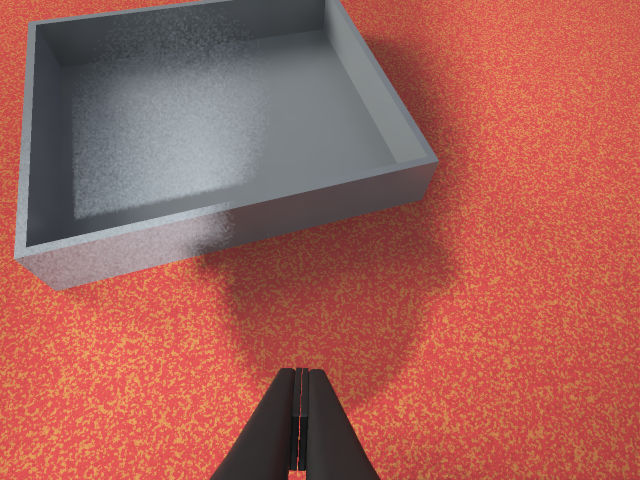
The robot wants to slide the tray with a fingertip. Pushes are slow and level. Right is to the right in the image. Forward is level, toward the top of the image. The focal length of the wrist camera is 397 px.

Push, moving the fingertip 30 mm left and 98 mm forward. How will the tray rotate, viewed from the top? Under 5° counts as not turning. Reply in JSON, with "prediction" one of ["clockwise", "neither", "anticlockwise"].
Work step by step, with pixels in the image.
The push goes from (301, 388) to (242, 173).
In the image, it goes mostly up.
The center of mass is at (221, 117). Projected to the push's height, it's at (218, 103).
The push's line passes through the center of mass.
Pushing up, through the center of mass, slides it with almost no turn.
Answer: {"prediction": "neither"}
